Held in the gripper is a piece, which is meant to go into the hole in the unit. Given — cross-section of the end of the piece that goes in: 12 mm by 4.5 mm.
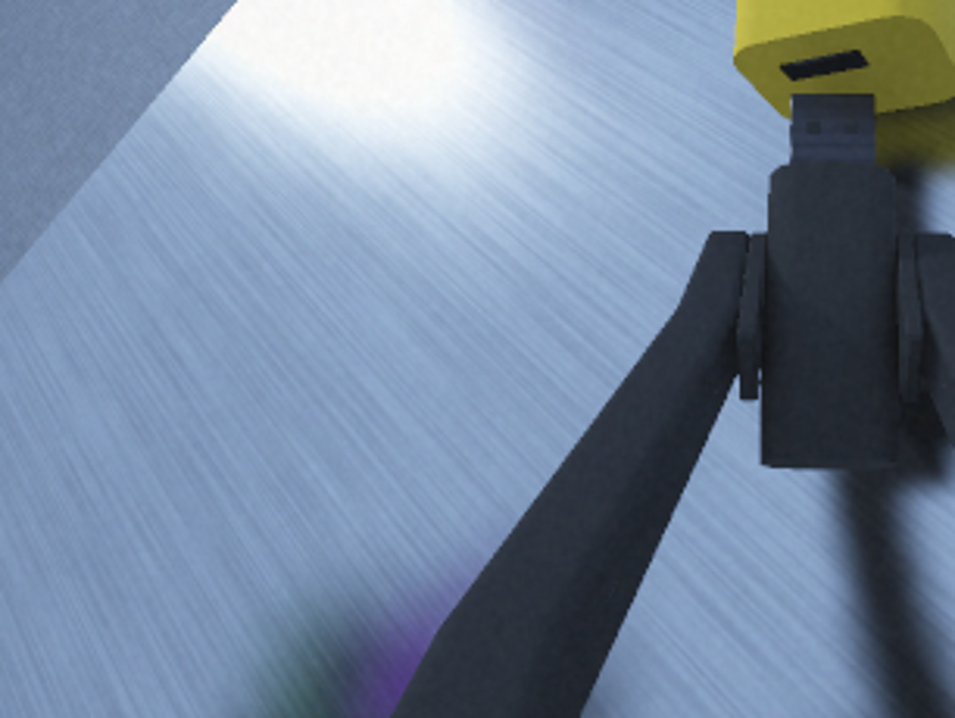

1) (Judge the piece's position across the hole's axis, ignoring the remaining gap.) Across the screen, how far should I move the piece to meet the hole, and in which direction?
1.4 mm to the left
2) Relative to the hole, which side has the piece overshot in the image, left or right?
Right
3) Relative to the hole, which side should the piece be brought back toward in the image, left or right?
Left
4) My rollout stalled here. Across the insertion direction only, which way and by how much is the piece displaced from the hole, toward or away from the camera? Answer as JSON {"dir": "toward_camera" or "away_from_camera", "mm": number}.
{"dir": "away_from_camera", "mm": 3.3}
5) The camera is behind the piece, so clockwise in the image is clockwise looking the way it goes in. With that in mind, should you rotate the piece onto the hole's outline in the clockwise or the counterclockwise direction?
Rotate it in the counterclockwise direction.
